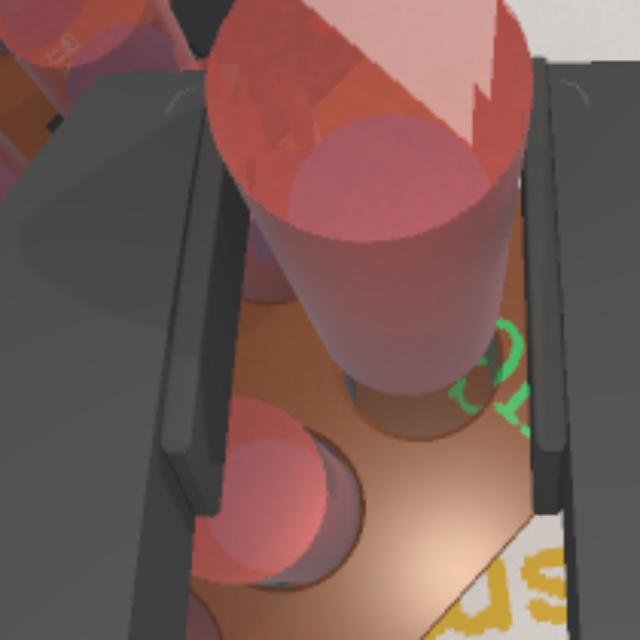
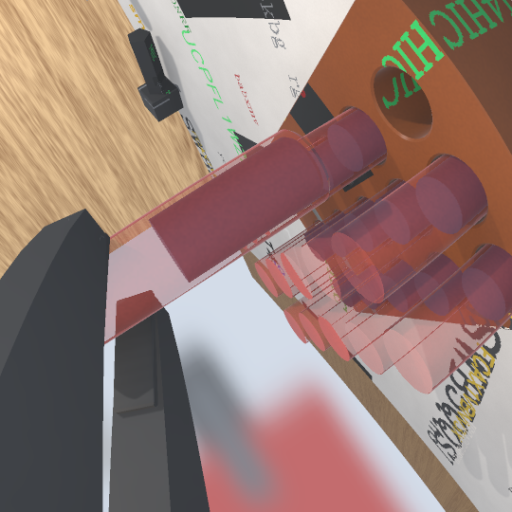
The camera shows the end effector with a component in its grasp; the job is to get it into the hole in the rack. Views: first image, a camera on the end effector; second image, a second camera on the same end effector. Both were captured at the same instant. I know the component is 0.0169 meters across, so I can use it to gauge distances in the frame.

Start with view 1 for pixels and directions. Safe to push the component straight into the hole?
Yes. It's lined up and straight, so slide it straight in.
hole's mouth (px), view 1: (418, 357)
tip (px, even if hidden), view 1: (407, 306)
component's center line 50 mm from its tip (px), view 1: (377, 135)
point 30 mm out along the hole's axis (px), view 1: (409, 306)
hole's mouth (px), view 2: (400, 104)
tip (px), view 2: (305, 163)
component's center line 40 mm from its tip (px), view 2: (138, 270)
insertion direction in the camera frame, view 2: [0.84, -0.54, -0.05]
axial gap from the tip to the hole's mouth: 29.4 mm
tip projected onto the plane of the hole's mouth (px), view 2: (399, 104)
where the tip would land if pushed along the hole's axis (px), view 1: (416, 356)
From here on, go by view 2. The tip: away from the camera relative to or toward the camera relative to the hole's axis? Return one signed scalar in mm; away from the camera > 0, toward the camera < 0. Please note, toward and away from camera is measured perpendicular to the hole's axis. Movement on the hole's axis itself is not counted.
+0.3
